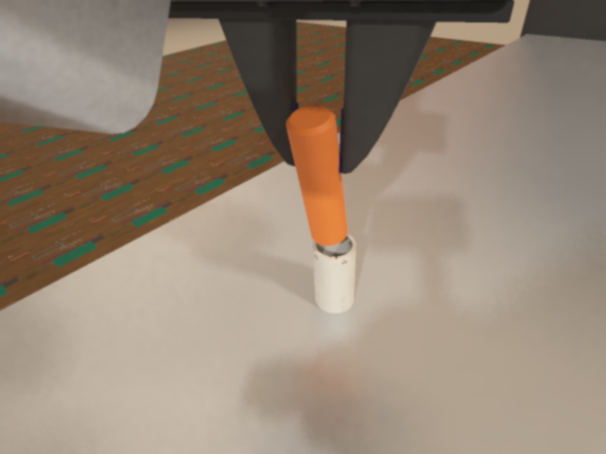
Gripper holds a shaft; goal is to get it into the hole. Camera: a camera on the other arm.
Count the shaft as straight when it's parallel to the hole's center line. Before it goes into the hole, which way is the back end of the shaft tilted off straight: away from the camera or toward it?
The back end is tilted 12° toward the camera.
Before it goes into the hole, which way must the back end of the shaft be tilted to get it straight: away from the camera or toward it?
The back end must be tilted 12° away from the camera.
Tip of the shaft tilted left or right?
Right
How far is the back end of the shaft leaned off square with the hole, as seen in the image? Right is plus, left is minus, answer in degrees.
-5°
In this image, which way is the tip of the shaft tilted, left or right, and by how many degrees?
Right, 5 degrees
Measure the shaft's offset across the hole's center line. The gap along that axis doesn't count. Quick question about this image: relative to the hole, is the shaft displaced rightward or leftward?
It's displaced leftward.
